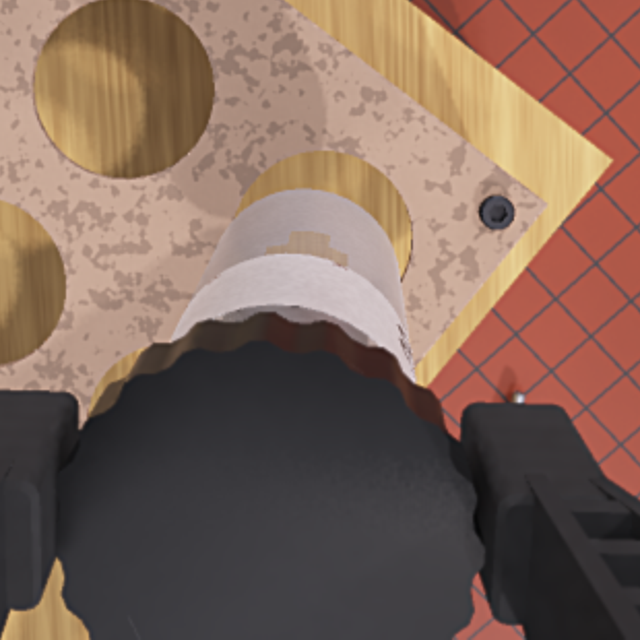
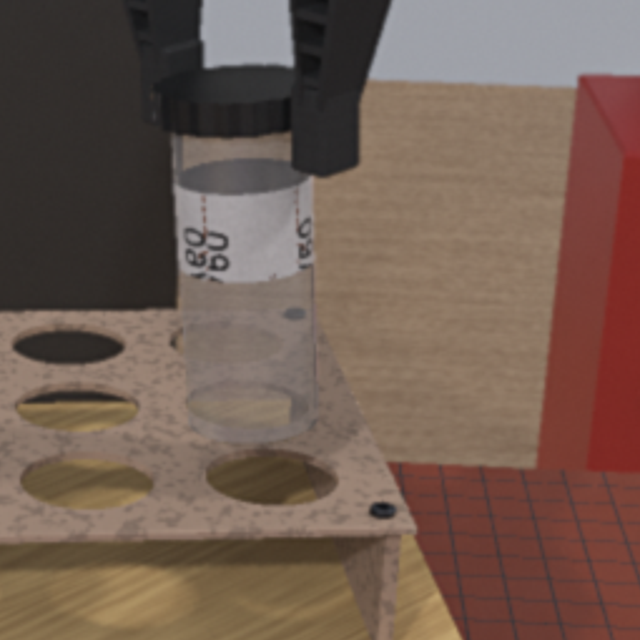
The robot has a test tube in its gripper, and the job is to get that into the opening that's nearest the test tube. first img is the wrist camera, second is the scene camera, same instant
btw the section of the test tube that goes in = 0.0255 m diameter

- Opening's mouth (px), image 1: (322, 240)
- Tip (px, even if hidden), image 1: (305, 279)
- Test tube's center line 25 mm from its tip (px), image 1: (294, 344)
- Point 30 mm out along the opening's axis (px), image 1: (333, 294)
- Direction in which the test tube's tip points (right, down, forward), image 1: [0.09, -0.18, 0.98]
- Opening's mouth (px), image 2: (271, 476)
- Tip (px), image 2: (253, 422)
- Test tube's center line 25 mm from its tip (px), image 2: (248, 301)
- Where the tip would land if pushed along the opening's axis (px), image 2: (251, 475)
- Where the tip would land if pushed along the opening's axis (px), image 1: (303, 259)

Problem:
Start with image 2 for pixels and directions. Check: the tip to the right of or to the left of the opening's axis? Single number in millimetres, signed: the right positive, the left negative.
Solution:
-4.0

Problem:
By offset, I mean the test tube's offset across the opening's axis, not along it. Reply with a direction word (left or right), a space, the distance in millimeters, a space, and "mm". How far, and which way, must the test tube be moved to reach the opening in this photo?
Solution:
right 4.0 mm

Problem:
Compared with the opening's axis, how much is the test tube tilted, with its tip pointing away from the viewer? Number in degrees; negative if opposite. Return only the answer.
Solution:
-1

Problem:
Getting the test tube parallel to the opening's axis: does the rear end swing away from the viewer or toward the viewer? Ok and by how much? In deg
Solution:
1° toward

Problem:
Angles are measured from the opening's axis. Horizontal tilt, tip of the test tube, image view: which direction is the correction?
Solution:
Left
